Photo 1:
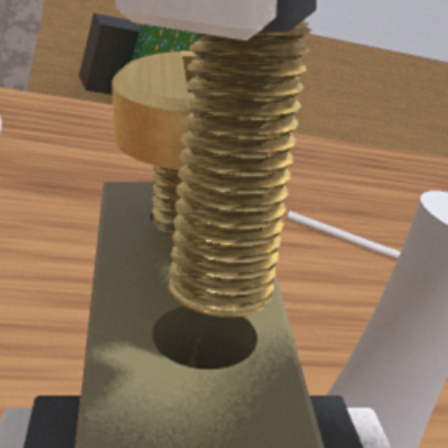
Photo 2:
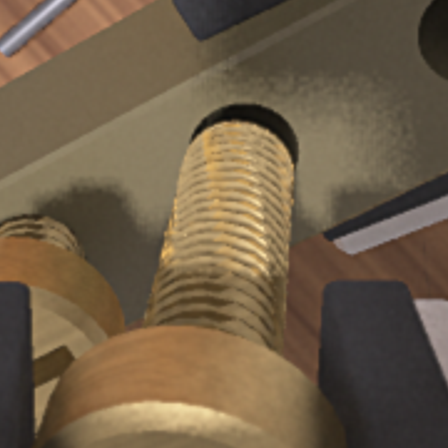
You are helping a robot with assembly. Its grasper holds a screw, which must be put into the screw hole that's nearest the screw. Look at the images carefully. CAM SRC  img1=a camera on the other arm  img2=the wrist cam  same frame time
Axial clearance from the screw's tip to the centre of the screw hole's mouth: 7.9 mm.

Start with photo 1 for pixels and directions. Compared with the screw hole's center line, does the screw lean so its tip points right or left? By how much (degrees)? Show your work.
Tip at (219, 292)
30 mm back along its center line: (242, 99)
If it were straight, that would be at (230, 105)
The difference has a component of 12.4 px right
At about 7.46 px/mm, that's 12.4 / 7.46 = 1.7 mm
Its tail end leans asin(1.7 / 30) = 3° that way, so its tip points left
Answer: Left, 3°
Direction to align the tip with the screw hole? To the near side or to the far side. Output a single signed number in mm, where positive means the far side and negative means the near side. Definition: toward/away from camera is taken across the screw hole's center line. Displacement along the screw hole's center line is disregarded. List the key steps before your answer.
Photo 1: tip at (219, 292), screw hole at (204, 334)
Photo 2: tip at (238, 168), screw hole at (243, 152)
Let g be the gap along the axis, d the offset away from photo 1's camera, and s the offset to the right in photo 1
s ≈ 2.0 mm
In photo 1 it looks 6.4 mm out along the axis: 0.79 g + 0.61 d - 0.01 s = 6.4
In photo 2 it looks -1.0 mm across the axis (right is positive): -0.95 d - 0.32 s = -1.0
Solving: g = 7.8 mm, d = 0.4 mm
Answer: -0.4
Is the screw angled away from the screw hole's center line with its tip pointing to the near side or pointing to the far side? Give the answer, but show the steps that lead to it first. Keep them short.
If it were straight, the screw would be seen about 55° from end-on
It's seen about 62° from end-on
Its tail end leans 62 - 55 = 7° to the far side, so its tip points to the near side
Answer: Near side
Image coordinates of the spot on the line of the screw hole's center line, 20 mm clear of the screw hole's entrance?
(209, 223)
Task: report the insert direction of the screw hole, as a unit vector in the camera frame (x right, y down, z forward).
[0.00, 0.89, 0.46]
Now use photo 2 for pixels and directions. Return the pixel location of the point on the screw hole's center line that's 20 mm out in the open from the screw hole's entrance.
(251, 224)
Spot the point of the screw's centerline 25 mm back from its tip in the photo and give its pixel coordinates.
(223, 266)
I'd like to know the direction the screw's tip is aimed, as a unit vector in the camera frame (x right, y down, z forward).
[0.20, -0.32, 0.93]
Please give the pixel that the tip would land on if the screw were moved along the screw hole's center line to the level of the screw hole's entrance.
(236, 142)
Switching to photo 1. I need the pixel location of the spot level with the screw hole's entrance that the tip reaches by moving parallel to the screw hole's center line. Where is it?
(217, 334)
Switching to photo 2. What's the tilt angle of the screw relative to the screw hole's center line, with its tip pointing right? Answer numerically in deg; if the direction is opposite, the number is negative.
7
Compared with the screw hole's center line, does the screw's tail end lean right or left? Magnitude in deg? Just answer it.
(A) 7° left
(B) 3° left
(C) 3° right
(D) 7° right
A
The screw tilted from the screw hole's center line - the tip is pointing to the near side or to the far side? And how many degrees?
Far side, 1°
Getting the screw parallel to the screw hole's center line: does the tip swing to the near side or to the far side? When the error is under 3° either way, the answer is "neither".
neither
